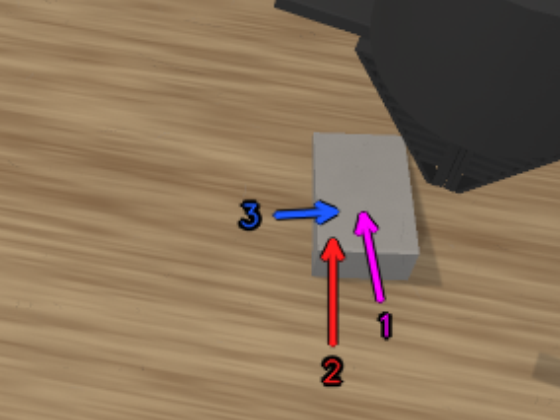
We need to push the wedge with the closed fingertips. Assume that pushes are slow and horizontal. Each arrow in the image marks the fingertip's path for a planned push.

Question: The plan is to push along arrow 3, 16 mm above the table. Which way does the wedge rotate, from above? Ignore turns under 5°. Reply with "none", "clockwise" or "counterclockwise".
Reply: none
